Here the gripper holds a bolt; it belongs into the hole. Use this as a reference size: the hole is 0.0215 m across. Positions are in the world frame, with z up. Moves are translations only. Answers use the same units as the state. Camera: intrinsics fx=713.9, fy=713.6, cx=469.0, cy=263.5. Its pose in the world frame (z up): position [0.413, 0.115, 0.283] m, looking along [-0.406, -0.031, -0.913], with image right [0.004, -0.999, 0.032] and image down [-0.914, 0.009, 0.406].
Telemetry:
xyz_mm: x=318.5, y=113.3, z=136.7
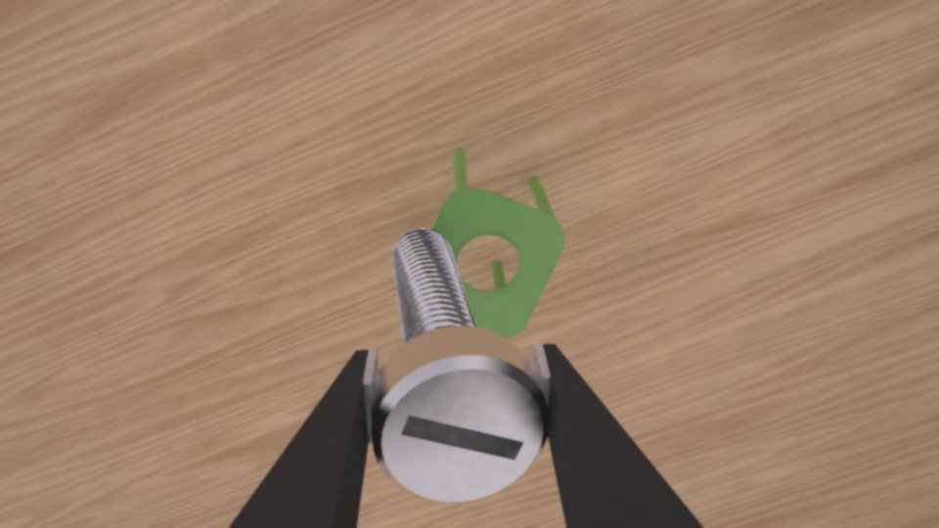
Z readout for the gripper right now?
136.7 mm
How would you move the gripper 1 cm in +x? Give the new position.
x=328.5, y=113.3, z=136.7
